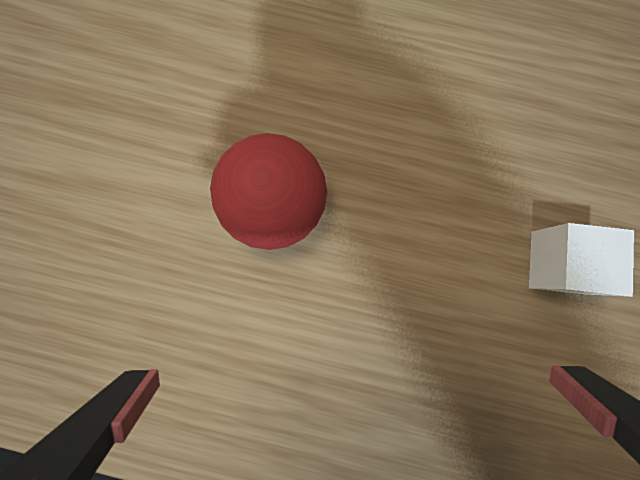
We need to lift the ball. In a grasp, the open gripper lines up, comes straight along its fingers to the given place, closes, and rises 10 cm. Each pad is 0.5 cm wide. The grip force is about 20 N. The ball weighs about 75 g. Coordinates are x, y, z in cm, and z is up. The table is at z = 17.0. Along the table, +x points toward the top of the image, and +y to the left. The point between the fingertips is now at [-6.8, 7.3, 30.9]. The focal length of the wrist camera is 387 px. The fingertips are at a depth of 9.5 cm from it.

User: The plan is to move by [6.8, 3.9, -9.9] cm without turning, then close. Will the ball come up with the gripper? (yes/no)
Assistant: yes

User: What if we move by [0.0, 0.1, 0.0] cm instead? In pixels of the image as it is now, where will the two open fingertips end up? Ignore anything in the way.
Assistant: [154, 376] and [544, 372]
